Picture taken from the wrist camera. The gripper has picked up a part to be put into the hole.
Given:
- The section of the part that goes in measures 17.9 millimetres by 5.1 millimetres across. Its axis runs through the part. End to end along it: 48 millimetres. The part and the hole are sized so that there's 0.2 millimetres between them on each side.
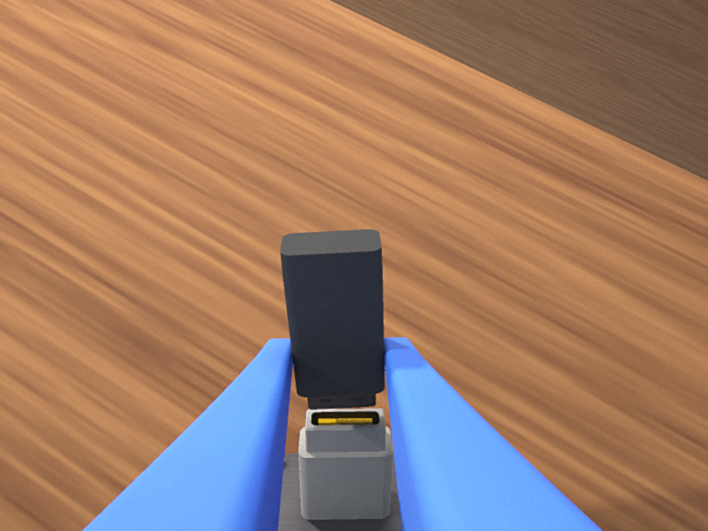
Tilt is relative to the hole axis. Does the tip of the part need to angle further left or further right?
Further left

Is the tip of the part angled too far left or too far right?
Too far right

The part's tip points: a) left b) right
b

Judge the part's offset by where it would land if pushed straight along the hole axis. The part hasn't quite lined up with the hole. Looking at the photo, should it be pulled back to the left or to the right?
It should be pulled back to the right.

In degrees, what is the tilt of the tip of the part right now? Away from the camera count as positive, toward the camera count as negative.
+5°
